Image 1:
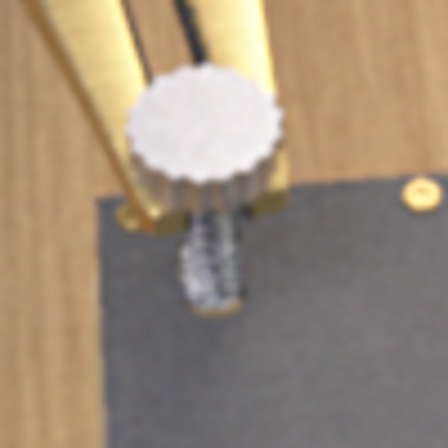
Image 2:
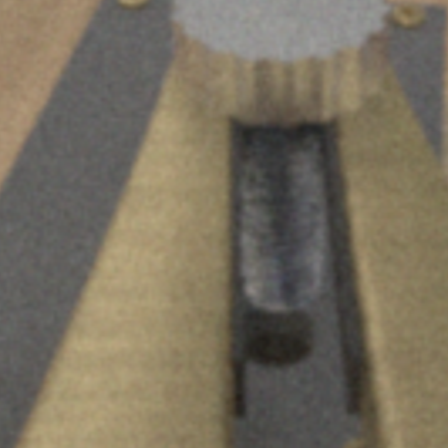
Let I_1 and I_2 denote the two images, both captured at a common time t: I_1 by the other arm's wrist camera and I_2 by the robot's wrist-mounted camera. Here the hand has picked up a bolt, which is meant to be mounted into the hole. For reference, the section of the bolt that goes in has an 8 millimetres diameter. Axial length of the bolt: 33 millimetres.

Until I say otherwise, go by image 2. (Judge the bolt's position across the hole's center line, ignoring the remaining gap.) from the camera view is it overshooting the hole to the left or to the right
to the right

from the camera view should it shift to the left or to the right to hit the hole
to the left

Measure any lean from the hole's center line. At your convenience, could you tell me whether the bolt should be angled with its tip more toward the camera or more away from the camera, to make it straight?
Away

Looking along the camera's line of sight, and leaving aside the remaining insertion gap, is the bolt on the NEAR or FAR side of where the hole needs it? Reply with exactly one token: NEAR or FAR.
FAR

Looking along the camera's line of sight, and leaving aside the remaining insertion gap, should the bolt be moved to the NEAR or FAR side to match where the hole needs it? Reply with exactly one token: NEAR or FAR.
NEAR
